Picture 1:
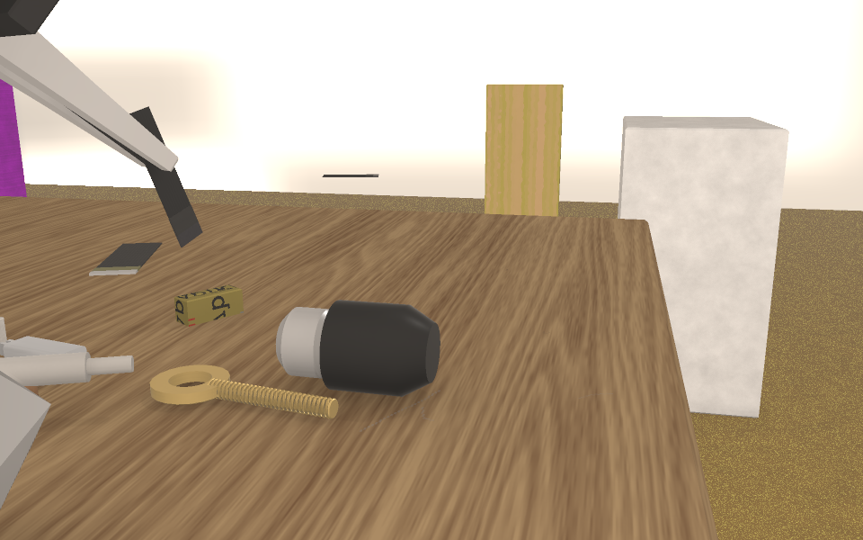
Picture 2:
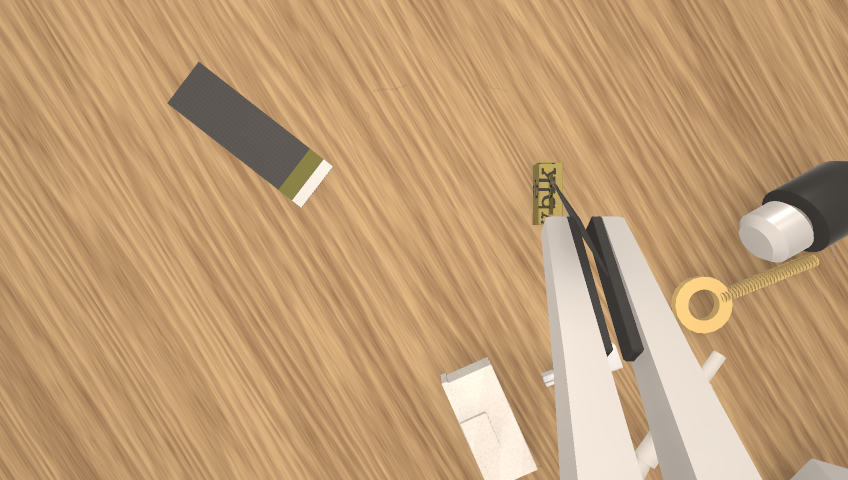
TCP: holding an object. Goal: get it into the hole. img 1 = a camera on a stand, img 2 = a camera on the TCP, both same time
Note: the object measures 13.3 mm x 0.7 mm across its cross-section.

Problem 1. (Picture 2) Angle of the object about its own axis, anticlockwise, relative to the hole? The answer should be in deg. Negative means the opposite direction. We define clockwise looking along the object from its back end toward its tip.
+29.0
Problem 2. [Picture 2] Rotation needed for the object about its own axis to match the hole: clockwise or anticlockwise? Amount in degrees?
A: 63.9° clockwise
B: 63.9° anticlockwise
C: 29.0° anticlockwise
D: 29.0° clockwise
D
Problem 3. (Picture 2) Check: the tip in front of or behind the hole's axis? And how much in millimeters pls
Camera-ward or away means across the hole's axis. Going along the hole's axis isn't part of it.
2.5 mm in front
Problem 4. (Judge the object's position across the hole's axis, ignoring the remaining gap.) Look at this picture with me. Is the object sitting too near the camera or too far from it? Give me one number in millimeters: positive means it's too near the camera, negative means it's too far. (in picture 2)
+2.5 mm
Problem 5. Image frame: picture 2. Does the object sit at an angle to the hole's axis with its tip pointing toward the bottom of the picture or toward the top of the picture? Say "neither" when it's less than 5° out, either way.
up
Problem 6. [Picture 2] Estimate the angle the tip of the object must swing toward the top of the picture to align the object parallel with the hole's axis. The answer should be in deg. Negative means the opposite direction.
-13.4
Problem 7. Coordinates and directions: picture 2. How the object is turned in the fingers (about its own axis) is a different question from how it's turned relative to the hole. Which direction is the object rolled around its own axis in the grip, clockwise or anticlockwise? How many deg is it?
30.2° anticlockwise
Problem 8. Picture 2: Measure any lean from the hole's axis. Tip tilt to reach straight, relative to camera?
12.1° toward the camera.
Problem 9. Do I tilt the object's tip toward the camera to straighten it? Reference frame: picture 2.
Yes.
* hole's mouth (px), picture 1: (208, 292)
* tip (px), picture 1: (192, 239)
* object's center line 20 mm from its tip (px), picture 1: (167, 182)
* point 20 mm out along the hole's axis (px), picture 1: (204, 233)
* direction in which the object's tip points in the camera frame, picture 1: [0.30, 0.90, 0.32]
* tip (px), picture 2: (562, 200)
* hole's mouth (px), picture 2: (551, 193)
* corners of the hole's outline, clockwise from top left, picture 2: (549, 172), (553, 172), (553, 214), (549, 214)
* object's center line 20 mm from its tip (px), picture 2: (574, 218)
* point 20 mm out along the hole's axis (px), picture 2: (571, 188)
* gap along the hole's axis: 18.1 mm
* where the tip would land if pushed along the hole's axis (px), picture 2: (545, 204)
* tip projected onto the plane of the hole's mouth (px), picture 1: (196, 293)
